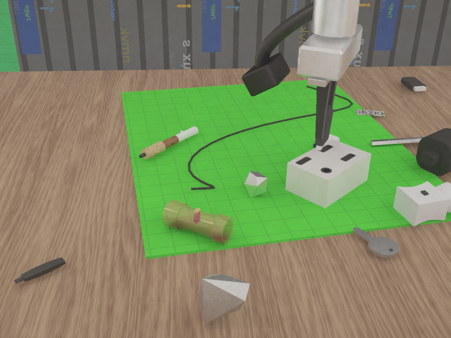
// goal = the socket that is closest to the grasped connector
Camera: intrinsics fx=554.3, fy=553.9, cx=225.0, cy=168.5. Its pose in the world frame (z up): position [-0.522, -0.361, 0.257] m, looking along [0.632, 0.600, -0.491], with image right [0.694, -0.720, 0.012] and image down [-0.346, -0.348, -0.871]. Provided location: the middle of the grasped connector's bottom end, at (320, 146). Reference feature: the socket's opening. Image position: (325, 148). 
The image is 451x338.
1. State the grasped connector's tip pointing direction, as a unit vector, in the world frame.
[-0.01, 0.06, -1.00]
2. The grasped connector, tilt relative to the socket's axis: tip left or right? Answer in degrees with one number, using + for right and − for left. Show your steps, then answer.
Tip at (320, 146)
30 mm back along its center line: (325, 121)
If it were straight, that would be at (323, 120)
The difference has a component of 1.7 px right
At about 1.0 px/mm, that's 1.7 / 1.0 = 1.7 mm
Its tail end leans asin(1.7 / 30) = 3° that way, so its tip points left
Answer: -3
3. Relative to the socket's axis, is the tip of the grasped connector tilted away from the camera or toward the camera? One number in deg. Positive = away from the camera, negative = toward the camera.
2
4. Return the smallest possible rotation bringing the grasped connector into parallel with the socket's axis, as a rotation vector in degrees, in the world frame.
[-4, 0, 0]
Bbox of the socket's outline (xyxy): [318, 144, 333, 152]
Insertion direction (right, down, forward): [-0.01, 0.87, 0.49]
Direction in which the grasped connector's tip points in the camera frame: [-0.06, 0.85, 0.52]
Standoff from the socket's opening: 0.4 mm
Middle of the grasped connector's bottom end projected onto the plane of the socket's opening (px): (320, 147)
